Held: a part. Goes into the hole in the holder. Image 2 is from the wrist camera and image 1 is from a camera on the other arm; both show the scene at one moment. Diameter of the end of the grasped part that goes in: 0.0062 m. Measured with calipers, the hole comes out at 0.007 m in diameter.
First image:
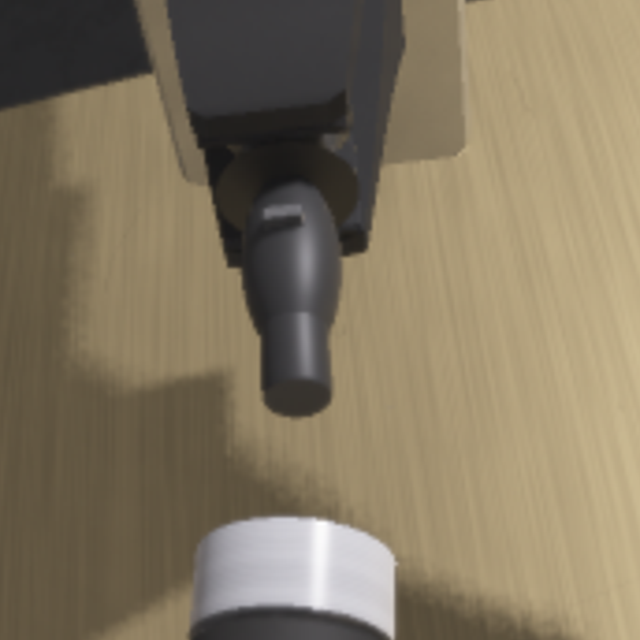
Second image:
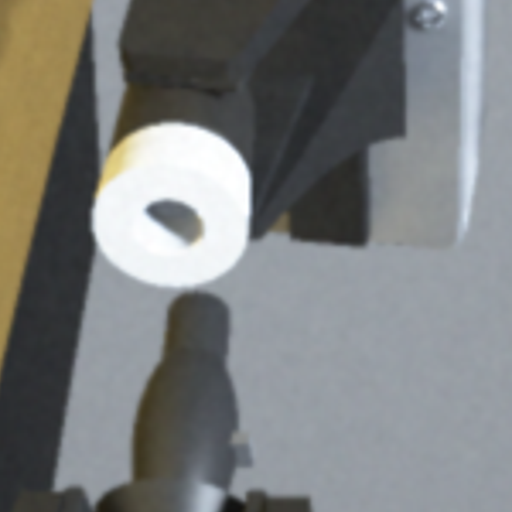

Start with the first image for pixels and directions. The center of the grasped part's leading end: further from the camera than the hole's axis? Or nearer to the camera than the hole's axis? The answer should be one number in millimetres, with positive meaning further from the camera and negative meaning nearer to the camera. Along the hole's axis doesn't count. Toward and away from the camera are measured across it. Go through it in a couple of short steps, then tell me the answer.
The first image: tip at (297, 398), hole at (295, 563)
The second image: tip at (199, 311), hole at (169, 227)
Let g be the gap along the axis, d the offset away from the first image's camera, and s the offset to the right in the first image
s ≈ -0.7 mm
In the first image it looks 14.0 mm out along the axis: 0.91 g - 0.43 d = 14.0
In the second image it looks 4.1 mm across the axis (right is positive): -0.92 d - 0.4 s = 4.1
Solving: g = 13.4 mm, d = -4.2 mm
So: -4.2
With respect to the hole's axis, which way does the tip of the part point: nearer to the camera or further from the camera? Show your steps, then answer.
Tip at (297, 398)
30 mm back along its center line: (286, 152)
If it were straight, that would be at (317, 144)
The difference has a component of 9.5 px further from the camera
At about 6.86 px/mm, that's 9.5 / 6.86 = 1.4 mm
Its tail end leans asin(1.4 / 30) = 3° that way, so its tip points nearer to the camera
So: Nearer
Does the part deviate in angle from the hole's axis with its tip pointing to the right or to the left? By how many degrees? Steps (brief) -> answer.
Tip at (297, 398)
30 mm back along its center line: (286, 152)
If it were straight, that would be at (317, 144)
The difference has a component of 30.1 px to the left
At about 9.94 px/mm, that's 30.1 / 9.94 = 3.0 mm
Its tail end leans asin(3.0 / 30) = 6° that way, so its tip points to the right
So: 6 degrees right
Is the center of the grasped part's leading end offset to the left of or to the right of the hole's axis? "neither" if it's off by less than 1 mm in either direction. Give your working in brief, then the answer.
Tip at (297, 398), hole at (295, 563)
Gap along the axis ≈ 13.5 mm
Pushed straight in, it lands at (288, 540)
Its miss has a component of 8.2 px to the left
Scale that way ≈ 12.32 px/mm
Offset = 8.2 / 12.32 = 0.7 mm
So: neither
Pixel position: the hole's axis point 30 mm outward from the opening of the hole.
(313, 277)
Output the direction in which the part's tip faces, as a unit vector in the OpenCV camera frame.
[0.13, 0.73, -0.67]
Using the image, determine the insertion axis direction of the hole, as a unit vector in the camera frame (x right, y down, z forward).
[0.02, 0.76, -0.65]
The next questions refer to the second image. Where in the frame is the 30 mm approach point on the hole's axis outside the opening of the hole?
(139, 437)
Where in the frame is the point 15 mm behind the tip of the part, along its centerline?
(185, 436)
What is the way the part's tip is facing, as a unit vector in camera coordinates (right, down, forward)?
[-0.01, -0.57, 0.82]
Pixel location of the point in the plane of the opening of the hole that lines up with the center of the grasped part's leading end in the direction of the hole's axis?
(208, 225)
